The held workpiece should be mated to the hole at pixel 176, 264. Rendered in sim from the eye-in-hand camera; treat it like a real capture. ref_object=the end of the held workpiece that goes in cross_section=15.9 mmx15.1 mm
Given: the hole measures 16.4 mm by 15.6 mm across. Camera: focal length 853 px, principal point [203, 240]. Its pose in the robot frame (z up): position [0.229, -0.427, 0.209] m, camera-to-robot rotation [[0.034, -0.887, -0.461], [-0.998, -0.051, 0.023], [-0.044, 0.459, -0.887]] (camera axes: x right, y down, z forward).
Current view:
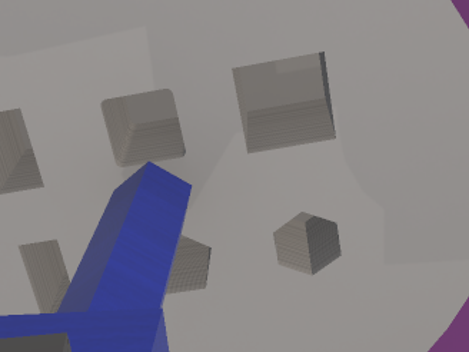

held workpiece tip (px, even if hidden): [154, 198]
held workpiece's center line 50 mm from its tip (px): [107, 334]
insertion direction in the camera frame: [0.04, -0.46, 0.89]
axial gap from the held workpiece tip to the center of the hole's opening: 4.6 mm
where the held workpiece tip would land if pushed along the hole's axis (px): [156, 189]
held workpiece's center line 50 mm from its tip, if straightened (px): [123, 338]

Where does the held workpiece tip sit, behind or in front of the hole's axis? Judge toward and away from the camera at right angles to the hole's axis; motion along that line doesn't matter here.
in front

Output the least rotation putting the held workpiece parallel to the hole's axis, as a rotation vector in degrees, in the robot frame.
[3, -1, 0]

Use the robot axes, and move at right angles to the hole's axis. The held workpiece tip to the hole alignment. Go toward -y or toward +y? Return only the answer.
-y

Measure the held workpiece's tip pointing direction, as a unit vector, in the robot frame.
[-0.01, -0.05, -1.00]

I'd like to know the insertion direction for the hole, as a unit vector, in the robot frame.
[0.00, 0.00, -1.00]

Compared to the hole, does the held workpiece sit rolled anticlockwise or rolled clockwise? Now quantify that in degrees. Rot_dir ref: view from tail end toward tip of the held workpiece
clockwise, 5°

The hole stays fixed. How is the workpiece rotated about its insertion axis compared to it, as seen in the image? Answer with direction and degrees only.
clockwise 5 degrees

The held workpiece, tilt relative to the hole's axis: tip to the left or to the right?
right

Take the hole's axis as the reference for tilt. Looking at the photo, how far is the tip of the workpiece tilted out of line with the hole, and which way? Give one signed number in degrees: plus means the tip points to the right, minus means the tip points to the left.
3°
